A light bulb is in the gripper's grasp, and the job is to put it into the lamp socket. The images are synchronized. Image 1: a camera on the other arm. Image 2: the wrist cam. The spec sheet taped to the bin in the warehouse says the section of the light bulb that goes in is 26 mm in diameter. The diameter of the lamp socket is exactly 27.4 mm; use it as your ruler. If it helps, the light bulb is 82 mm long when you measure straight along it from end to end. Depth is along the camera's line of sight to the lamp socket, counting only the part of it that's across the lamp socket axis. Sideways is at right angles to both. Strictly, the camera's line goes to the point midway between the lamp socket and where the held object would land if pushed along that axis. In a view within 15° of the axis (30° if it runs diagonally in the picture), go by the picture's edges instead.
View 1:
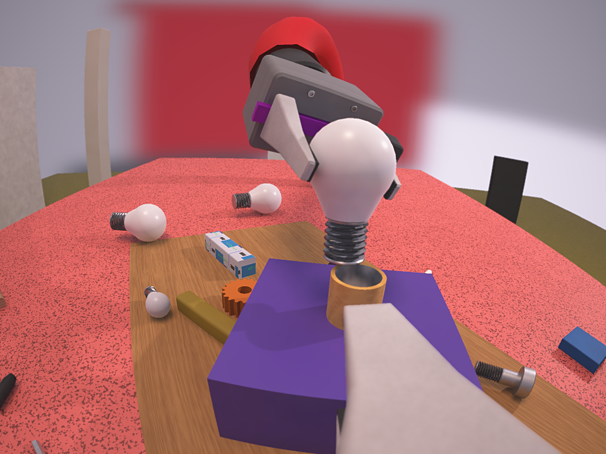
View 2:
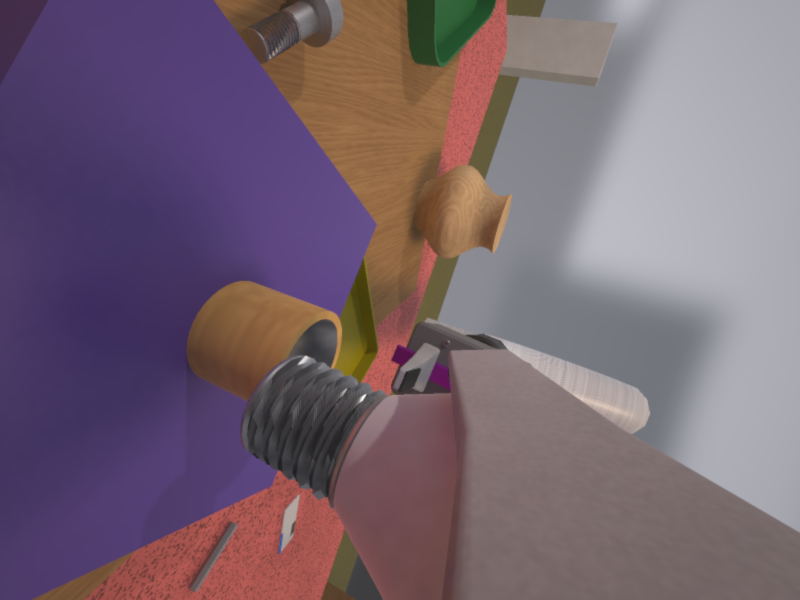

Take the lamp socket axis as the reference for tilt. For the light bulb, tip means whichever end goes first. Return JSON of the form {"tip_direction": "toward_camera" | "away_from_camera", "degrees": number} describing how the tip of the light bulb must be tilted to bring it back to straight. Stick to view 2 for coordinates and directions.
{"tip_direction": "toward_camera", "degrees": 4}
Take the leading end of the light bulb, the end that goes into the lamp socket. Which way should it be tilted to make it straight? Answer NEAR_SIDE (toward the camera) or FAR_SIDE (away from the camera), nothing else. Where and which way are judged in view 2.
NEAR_SIDE
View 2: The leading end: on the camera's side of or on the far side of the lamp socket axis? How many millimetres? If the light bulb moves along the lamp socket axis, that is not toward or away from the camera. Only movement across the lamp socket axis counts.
11.9 mm to the camera's side
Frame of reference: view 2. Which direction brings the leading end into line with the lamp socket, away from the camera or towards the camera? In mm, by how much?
11.9 mm away
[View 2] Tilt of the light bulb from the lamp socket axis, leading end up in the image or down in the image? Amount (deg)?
2 deg up
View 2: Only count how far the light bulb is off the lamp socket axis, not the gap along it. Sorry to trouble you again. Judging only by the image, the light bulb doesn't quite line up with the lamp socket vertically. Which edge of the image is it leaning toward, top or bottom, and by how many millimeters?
Bottom, 11.8 mm
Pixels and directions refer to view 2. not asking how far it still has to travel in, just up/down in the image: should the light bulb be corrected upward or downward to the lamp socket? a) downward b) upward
b
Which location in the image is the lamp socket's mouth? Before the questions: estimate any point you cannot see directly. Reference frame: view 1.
(358, 274)
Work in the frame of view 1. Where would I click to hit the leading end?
(343, 258)
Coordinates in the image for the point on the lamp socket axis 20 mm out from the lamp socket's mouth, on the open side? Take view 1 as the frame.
(363, 242)
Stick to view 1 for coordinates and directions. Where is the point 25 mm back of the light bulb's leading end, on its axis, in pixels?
(347, 218)
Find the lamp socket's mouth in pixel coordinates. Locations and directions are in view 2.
(311, 364)
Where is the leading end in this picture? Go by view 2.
(280, 401)
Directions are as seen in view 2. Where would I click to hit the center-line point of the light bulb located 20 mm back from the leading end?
(347, 439)
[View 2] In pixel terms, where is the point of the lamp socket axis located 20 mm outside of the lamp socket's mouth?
(373, 391)
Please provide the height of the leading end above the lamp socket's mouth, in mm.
3.0
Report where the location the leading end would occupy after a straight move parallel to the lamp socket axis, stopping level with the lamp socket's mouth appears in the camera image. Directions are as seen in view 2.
(270, 397)
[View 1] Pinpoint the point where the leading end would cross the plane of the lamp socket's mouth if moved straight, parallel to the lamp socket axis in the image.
(343, 262)
